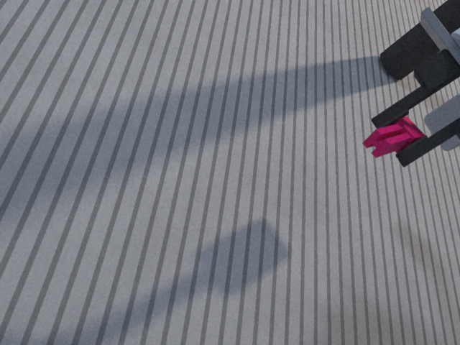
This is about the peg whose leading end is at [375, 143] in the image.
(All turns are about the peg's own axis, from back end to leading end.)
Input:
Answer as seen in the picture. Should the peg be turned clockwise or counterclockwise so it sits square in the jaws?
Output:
clockwise
